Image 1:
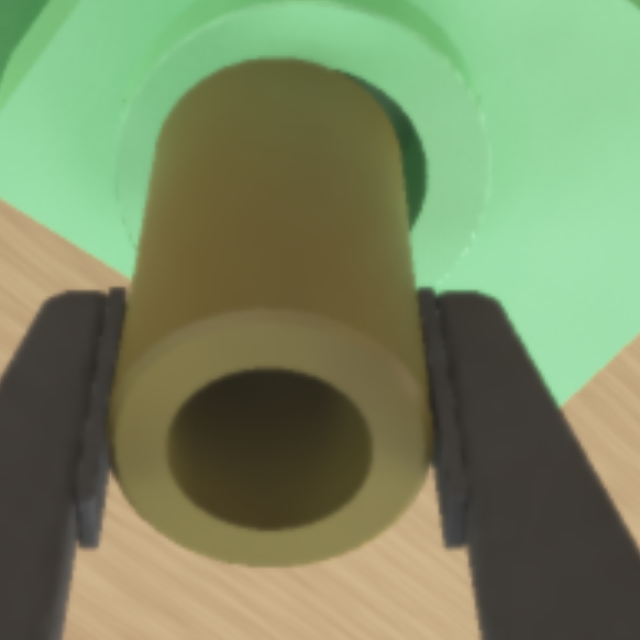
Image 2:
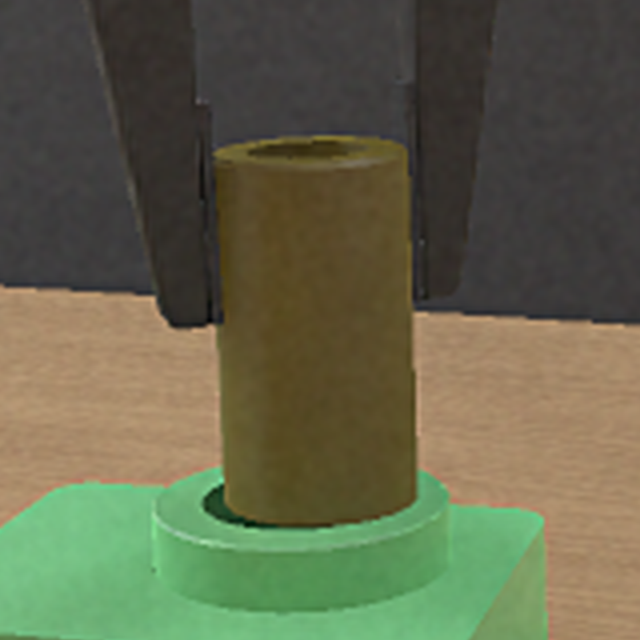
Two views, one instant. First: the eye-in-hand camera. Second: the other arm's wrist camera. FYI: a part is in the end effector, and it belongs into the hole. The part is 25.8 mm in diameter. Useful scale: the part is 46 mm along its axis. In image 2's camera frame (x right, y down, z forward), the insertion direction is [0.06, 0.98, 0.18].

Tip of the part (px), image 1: (277, 172)
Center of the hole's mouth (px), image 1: (302, 181)
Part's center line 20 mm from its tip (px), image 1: (274, 274)
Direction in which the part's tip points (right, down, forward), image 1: [0.01, -0.55, 0.84]
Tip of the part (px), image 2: (321, 495)
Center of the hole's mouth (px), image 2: (299, 497)
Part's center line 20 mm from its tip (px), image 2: (315, 348)
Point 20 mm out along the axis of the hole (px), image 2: (292, 351)
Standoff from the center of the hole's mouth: 0.3 mm
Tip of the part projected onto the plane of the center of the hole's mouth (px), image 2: (321, 497)
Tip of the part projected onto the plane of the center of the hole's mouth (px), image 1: (277, 170)
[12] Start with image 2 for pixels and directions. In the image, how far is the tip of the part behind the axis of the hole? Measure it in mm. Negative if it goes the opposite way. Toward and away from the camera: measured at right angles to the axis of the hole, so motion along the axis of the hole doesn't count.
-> -0.4
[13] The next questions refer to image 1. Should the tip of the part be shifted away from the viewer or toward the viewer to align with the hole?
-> Away
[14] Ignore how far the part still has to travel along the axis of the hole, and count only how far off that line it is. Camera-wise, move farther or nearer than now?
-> Farther
